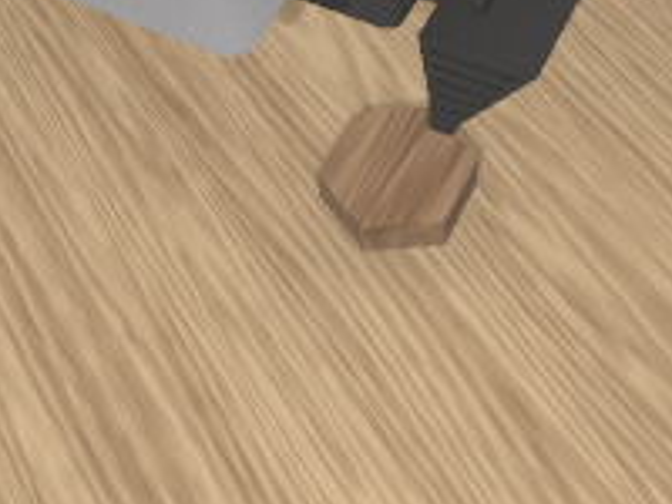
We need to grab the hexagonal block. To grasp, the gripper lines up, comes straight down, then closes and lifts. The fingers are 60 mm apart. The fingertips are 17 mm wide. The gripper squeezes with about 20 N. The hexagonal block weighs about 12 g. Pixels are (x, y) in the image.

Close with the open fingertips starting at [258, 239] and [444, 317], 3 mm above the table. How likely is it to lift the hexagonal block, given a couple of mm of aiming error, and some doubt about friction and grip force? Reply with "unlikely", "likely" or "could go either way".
unlikely
